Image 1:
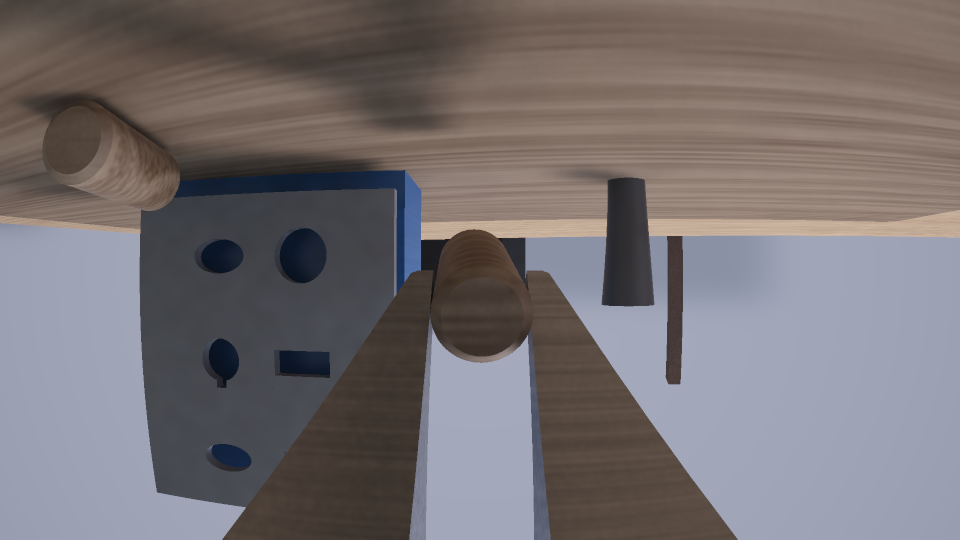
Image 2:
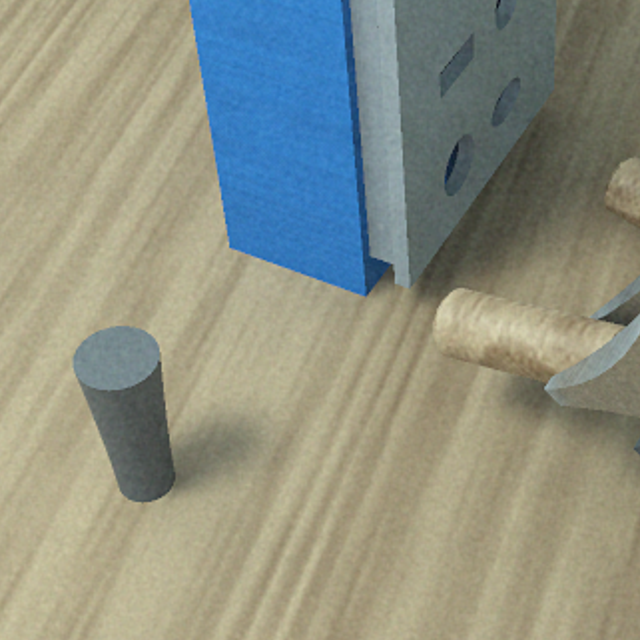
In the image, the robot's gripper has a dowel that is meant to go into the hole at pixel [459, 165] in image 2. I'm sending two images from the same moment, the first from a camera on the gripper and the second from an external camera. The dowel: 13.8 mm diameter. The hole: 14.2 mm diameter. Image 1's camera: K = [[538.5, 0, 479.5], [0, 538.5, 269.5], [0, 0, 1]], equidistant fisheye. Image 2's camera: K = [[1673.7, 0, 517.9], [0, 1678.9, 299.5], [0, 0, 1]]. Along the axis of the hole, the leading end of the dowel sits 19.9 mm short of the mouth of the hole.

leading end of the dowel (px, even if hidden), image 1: (473, 262)
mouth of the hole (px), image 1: (300, 255)
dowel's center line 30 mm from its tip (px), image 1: (479, 300)
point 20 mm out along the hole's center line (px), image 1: (268, 251)
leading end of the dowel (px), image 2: (448, 321)
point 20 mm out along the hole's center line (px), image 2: (542, 192)
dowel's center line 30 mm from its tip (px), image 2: (582, 353)
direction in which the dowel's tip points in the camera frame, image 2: [-0.86, -0.20, 0.47]
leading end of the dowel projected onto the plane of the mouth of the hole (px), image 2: (359, 289)
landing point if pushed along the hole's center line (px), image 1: (476, 264)

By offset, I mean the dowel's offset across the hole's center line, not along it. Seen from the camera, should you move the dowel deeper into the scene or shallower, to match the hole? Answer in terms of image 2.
Deeper

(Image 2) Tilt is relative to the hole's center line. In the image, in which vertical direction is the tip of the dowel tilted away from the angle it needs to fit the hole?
Down

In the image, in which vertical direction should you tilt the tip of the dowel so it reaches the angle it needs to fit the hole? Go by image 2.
Up

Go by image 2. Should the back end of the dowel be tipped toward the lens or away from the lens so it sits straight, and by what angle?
Away from the lens, 11°

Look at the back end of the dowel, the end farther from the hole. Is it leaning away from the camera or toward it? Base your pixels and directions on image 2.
Toward it

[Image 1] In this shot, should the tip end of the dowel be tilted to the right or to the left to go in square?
It should be tilted to the right.
